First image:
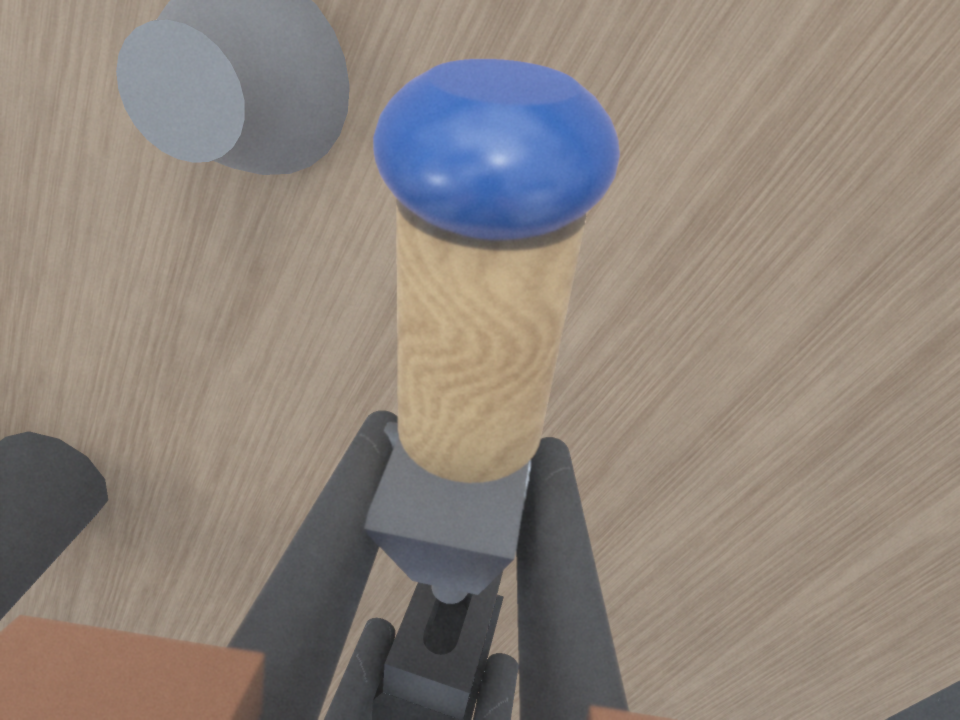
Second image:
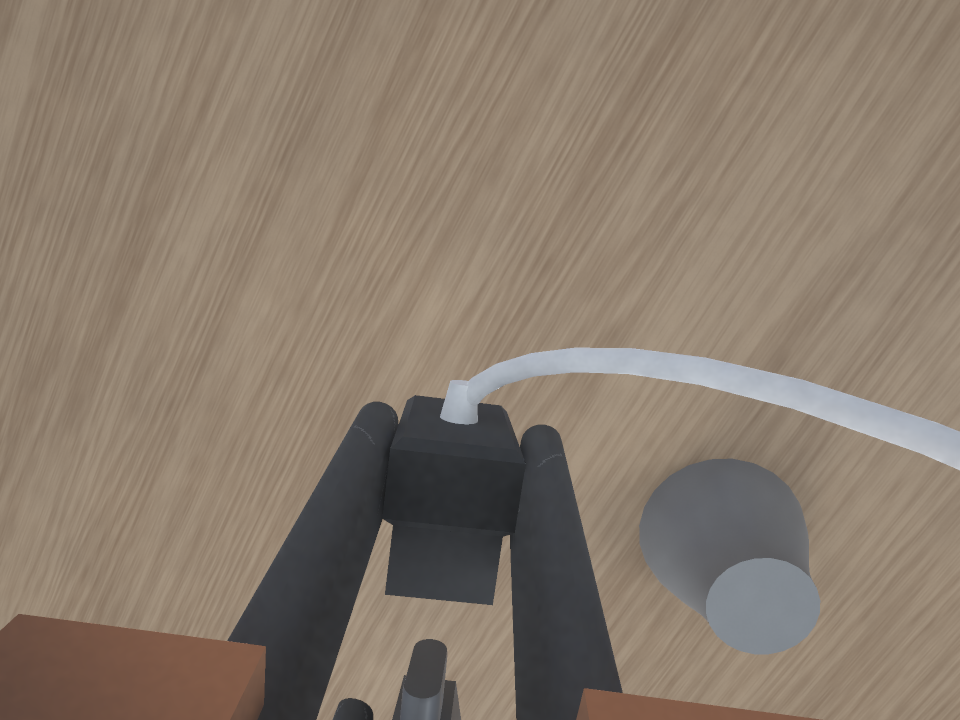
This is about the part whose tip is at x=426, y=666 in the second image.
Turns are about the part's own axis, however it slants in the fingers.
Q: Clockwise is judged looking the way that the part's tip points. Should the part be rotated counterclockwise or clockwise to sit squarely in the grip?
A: counterclockwise

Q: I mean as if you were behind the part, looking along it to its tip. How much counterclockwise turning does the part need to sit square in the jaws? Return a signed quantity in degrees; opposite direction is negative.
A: +5

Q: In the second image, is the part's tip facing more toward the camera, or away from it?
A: toward

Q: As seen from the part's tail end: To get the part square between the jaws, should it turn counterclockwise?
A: yes

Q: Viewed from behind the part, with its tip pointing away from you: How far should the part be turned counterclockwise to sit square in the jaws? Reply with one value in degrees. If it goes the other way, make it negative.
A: +5
